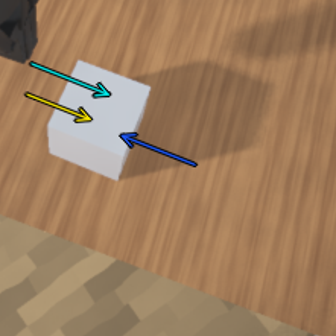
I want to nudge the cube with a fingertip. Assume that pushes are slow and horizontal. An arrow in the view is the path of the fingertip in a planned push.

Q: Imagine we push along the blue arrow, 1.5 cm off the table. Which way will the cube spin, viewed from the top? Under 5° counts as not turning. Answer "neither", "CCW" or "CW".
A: neither
